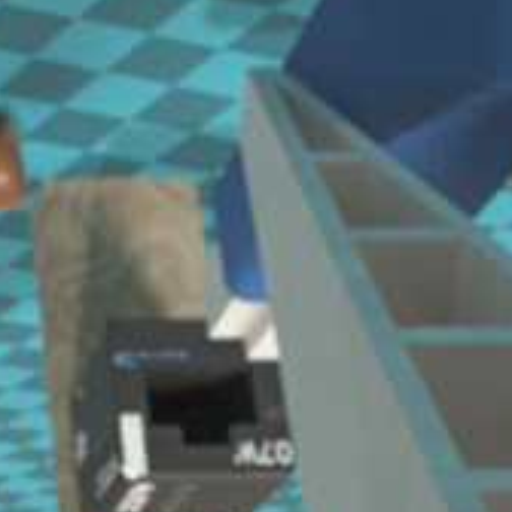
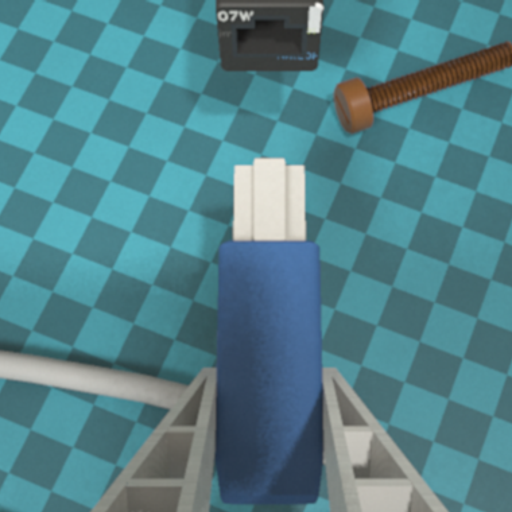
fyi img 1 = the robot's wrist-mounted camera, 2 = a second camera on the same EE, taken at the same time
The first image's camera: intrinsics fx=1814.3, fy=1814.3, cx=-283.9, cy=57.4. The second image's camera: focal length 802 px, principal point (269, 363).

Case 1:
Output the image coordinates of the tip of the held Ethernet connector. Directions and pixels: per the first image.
(265, 304)

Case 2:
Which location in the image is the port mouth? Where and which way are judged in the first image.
(200, 395)

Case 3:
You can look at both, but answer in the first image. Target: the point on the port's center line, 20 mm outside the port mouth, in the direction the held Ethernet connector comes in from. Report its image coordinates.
(245, 331)

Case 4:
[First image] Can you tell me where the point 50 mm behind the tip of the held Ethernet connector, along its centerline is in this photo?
(443, 51)

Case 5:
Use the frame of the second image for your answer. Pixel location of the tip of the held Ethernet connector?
(269, 174)

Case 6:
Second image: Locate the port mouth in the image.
(269, 41)

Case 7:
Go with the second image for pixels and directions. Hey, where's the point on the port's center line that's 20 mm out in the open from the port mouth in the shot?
(269, 136)

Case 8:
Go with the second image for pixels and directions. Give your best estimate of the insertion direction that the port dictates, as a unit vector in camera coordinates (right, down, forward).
[0.00, -0.96, 0.29]

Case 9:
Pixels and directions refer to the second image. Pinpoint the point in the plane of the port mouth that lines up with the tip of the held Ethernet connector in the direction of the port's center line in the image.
(269, 41)

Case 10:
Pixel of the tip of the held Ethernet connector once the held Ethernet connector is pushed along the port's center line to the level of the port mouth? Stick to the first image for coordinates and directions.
(200, 395)

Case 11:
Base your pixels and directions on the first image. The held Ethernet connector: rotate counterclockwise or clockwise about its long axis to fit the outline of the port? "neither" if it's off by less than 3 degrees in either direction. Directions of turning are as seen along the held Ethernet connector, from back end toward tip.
neither

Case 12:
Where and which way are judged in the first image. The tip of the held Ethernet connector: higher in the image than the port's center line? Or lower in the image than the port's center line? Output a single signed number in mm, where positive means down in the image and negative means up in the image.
0.0
